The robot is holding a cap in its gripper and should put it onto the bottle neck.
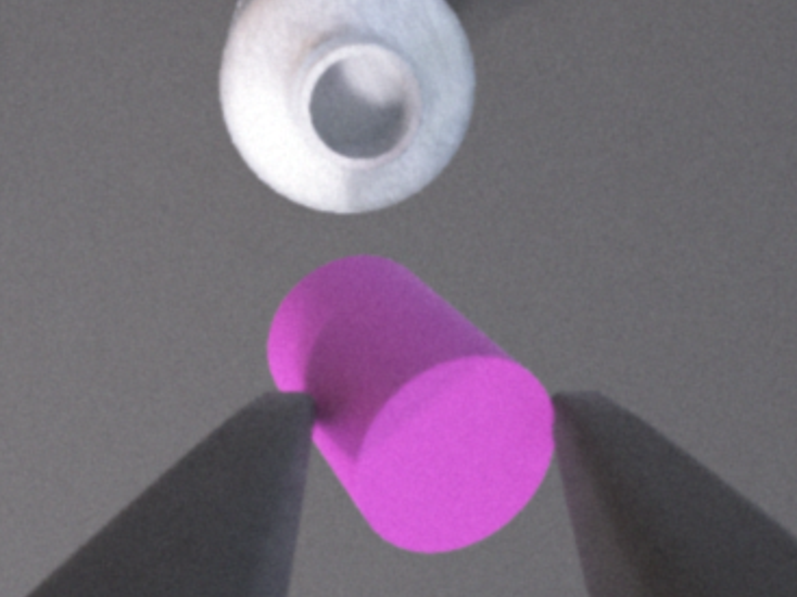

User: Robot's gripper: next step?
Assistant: Swing the cap's tail end 14° left and 8° towards the camera, pivoting on its leading end. Shift the cap 11 mm right and 27 mm towards the camera. Then push it straight on.
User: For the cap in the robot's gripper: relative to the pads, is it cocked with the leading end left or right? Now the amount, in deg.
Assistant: Left, 23°
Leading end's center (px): (352, 337)
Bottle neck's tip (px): (361, 108)
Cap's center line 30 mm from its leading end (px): (452, 450)
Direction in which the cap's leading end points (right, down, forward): [-0.39, -0.35, 0.85]
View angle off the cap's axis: 31°
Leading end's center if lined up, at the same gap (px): (365, 114)
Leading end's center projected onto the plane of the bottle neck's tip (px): (349, 324)
